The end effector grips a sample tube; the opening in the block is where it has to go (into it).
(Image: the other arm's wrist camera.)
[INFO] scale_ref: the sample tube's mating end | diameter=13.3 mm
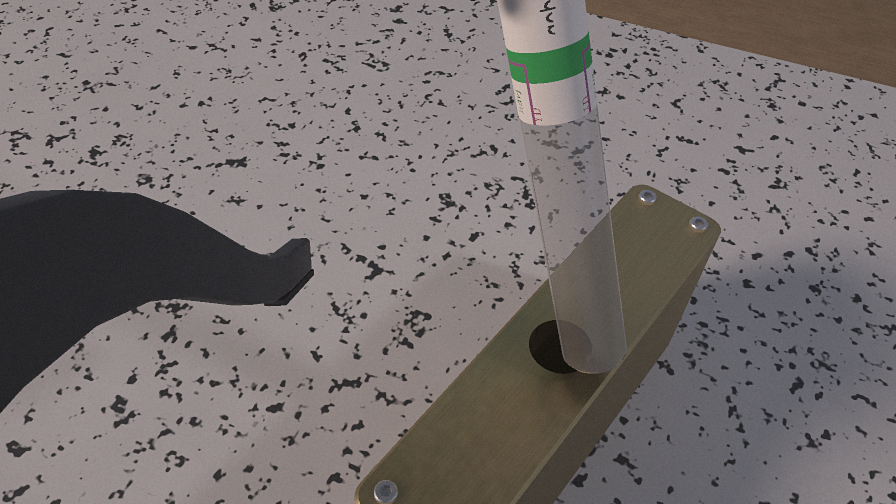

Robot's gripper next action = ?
Tilt the sample tube's tail end 19.1° to the right and 11.9° toward the viewer, pivoting on its tip. Shift the sample tube 7.4 mm to the left and 2.8 mm away from the viewer. Then push it straight in.
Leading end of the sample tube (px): [594, 353]
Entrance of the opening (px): [560, 346]
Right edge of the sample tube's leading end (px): [623, 355]
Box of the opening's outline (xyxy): [528, 319, 592, 373]
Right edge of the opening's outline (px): [591, 355]
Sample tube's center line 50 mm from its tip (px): [561, 137]
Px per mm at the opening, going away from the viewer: 3.8
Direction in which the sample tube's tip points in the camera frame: [0.22, 0.82, 0.53]
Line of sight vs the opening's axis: 33.8°
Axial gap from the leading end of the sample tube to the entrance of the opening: 5.4 mm
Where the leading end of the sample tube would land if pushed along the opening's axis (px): [590, 367]
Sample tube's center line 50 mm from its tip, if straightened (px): [651, 183]
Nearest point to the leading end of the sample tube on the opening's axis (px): [564, 332]
